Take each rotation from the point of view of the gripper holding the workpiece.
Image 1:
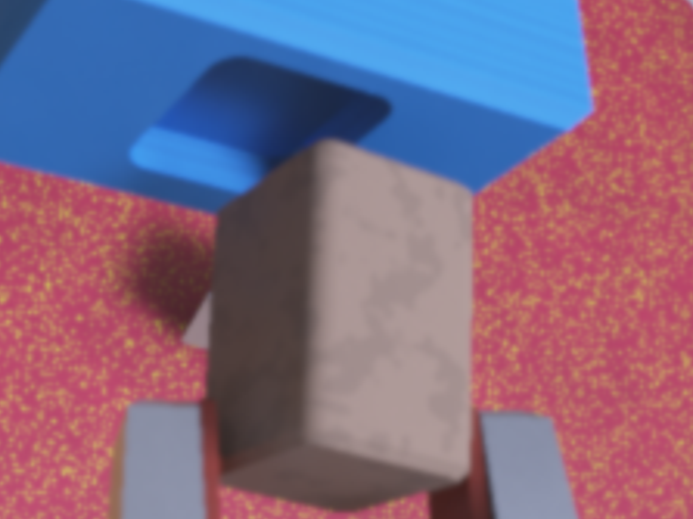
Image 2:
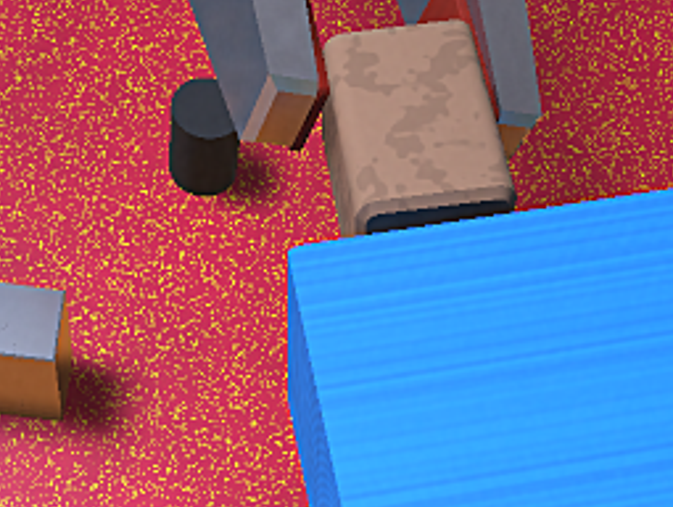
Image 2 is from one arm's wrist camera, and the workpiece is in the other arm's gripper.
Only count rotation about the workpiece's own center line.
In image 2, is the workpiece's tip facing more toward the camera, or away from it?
toward
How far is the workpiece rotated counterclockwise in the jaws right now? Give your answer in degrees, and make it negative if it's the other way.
-22
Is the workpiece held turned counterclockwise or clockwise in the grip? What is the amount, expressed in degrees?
22° clockwise
